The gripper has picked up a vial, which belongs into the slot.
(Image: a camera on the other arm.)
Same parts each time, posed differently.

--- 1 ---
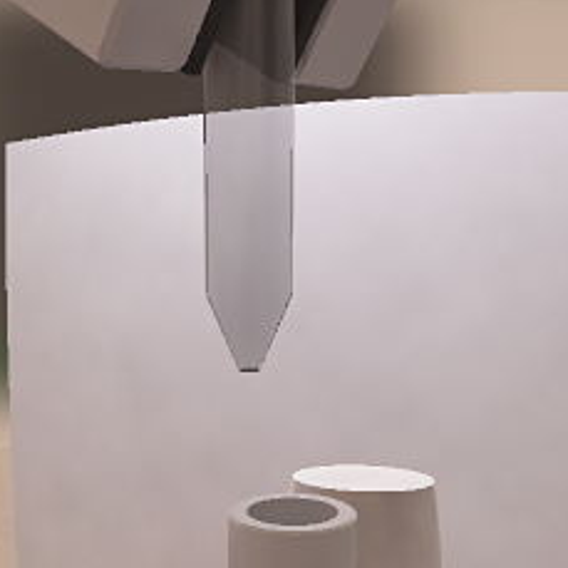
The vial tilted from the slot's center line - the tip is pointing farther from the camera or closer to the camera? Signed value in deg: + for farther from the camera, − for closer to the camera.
0.0
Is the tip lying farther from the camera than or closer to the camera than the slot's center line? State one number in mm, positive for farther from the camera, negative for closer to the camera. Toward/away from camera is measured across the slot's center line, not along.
4

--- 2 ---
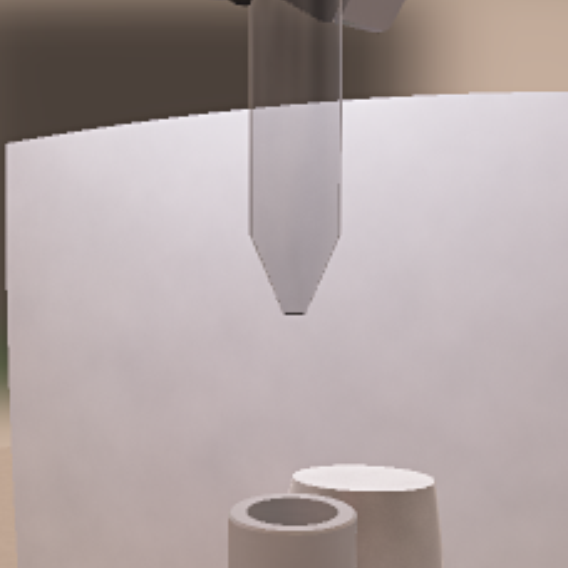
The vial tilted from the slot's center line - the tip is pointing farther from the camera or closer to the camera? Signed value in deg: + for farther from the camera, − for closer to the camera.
0.0
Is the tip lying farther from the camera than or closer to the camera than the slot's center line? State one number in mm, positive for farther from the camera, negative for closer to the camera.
0
